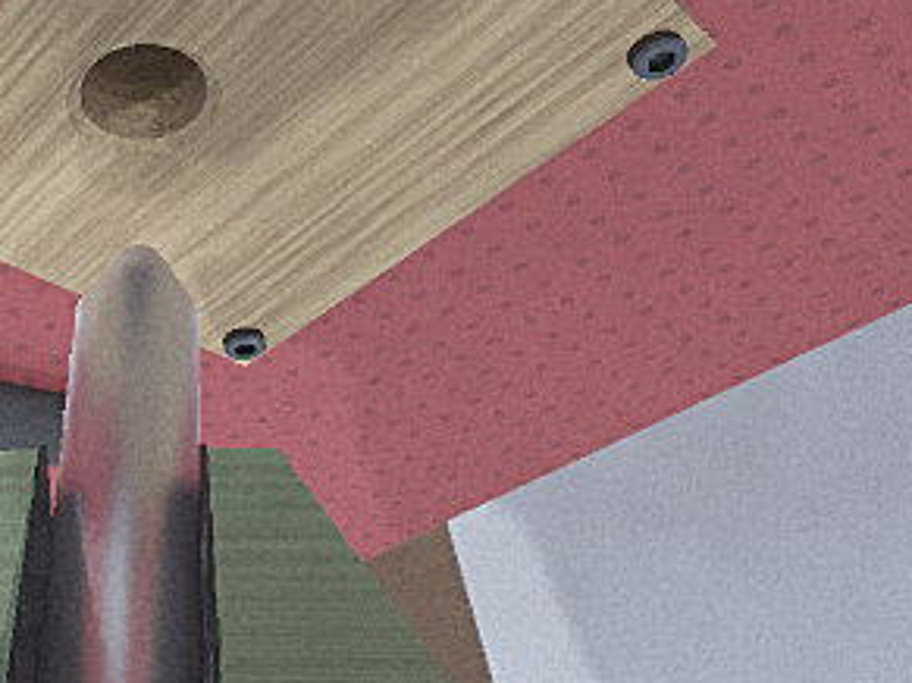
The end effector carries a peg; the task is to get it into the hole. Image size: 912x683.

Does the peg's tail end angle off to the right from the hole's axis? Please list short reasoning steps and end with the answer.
Leading end at x=140, y=260
30 mm back along its center line: x=128, y=493
If it were straight, that would be at x=154, y=500
The difference has a component of 24.4 px to the left
At about 10.13 px/mm, that's 24.4 / 10.13 = 2.4 mm
Its tail end leans asin(2.4 / 30) = 5° that way, so its leading end points to the right
Answer: No
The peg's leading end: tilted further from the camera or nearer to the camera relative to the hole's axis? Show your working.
Leading end at x=140, y=260
30 mm back along its center line: x=128, y=493
If it were straight, that would be at x=154, y=500
The difference has a component of 7.7 px nearer to the camera
At about 4.7 px/mm, that's 7.7 / 4.7 = 1.6 mm
Its tail end leans asin(1.6 / 30) = 3° that way, so its leading end points further from the camera
Answer: Further
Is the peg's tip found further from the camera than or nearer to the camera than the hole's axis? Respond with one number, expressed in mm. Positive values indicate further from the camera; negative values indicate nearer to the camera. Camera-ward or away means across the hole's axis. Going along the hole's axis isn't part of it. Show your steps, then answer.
Leading end at x=140, y=260, hole at x=144, y=102
Gap along the axis ≈ 11.3 mm
Pushed straight in, it lands at x=136, y=192
Its miss has a component of 88.5 px further from the camera
Scale that way ≈ 5.57 px/mm
Offset = 88.5 / 5.57 = 15.9 mm
Answer: 15.9
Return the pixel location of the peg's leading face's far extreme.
x=141, y=275
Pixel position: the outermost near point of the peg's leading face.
x=139, y=244
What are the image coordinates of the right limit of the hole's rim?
x=209, y=98
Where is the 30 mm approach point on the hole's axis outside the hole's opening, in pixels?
x=159, y=308
